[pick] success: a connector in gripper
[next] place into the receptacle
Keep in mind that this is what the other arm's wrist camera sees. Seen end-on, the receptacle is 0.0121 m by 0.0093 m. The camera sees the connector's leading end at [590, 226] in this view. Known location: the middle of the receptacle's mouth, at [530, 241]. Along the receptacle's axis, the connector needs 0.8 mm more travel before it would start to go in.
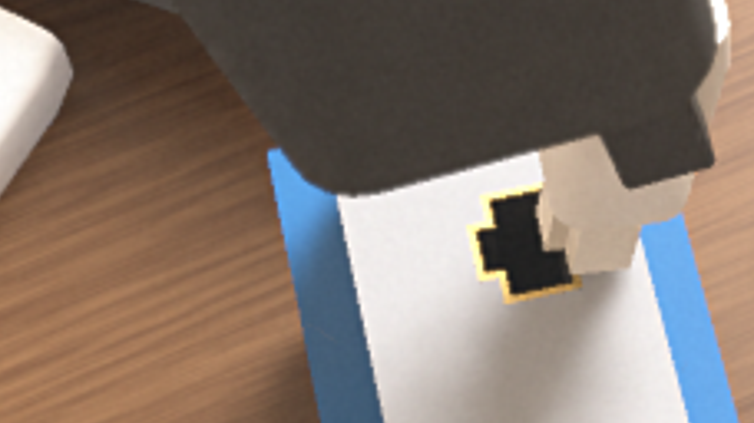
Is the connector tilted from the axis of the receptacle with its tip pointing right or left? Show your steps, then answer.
Tip at [590, 226]
10 mm back along its center line: [601, 180]
If it were straight, that would be at [587, 184]
The difference has a component of 14.6 px right
At about 9.43 px/mm, that's 14.6 / 9.43 = 1.5 mm
Its rear end leans asin(1.5 / 10) = 9° that way, so its tip points left
Answer: Left
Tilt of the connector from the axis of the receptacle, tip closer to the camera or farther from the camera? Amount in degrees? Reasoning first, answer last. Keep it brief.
Tip at [590, 226]
10 mm back along its center line: [601, 180]
If it were straight, that would be at [587, 184]
The difference has a component of 3.5 px farther from the camera
At about 8.37 px/mm, that's 3.5 / 8.37 = 0.4 mm
Its rear end leans asin(0.4 / 10) = 2° that way, so its tip points closer to the camera
Answer: Closer, 2 degrees
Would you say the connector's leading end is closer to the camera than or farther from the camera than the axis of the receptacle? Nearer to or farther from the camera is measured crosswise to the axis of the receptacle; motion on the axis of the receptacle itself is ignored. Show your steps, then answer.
Tip at [590, 226], receptacle at [530, 241]
Gap along the axis ≈ 0.8 mm
Pushed straight in, it lands at [590, 229]
Its miss has a component of 6.8 px farther from the camera
Scale that way ≈ 8.19 px/mm
Offset = 6.8 / 8.19 = 0.8 mm
Answer: Farther
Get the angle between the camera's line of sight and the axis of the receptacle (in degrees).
26 degrees
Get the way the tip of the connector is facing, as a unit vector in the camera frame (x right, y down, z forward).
[-0.15, 0.49, 0.86]
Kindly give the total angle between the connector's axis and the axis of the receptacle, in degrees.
9 degrees
